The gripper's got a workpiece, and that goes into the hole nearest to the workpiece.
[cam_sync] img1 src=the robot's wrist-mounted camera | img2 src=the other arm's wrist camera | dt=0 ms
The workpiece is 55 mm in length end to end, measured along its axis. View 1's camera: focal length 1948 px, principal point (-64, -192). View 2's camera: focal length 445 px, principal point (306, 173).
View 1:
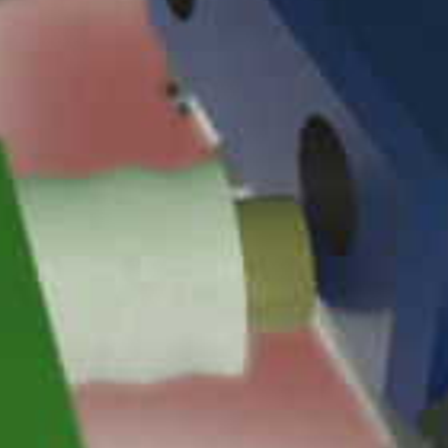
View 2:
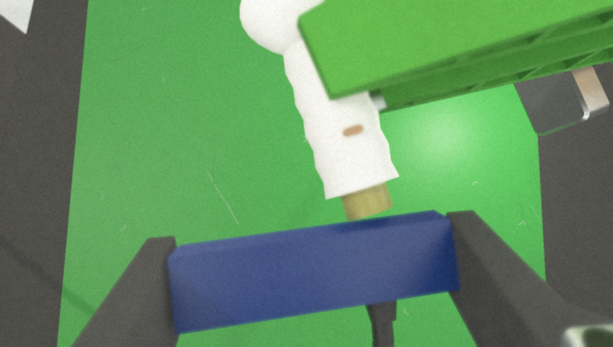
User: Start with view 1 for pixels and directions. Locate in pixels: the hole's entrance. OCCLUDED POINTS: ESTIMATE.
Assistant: (326, 185)
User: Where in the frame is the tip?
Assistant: (300, 260)
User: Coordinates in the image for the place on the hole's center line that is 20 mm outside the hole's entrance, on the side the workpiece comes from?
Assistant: (60, 226)
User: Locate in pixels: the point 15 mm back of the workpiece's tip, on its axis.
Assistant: (98, 277)
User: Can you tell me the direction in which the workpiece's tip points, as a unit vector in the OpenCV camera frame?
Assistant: [1.00, -0.07, 0.03]
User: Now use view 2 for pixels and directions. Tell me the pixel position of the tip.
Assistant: (370, 213)
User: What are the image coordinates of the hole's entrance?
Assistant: (367, 218)
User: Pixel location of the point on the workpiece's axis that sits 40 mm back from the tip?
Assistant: (311, 30)
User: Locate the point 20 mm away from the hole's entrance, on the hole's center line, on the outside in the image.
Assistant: (354, 131)
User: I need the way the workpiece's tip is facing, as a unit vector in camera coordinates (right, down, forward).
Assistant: [0.30, 0.95, -0.05]
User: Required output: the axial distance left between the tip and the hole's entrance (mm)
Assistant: 1.0 mm
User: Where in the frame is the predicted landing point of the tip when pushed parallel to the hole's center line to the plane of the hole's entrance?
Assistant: (371, 218)
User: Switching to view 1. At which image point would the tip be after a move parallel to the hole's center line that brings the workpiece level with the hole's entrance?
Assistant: (312, 258)
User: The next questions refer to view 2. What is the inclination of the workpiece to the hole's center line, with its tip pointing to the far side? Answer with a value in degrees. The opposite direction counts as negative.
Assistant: 5
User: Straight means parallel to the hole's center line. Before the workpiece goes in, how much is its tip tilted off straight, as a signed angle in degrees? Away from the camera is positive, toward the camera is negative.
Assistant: +5°
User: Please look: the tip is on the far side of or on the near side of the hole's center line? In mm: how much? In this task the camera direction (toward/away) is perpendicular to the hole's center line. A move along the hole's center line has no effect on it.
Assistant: near side, 7.5 mm
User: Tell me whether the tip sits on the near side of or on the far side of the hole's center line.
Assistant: near side
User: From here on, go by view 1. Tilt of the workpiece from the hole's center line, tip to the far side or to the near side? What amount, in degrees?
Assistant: near side, 10°
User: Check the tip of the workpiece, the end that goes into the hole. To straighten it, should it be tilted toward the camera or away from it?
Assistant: Away from it
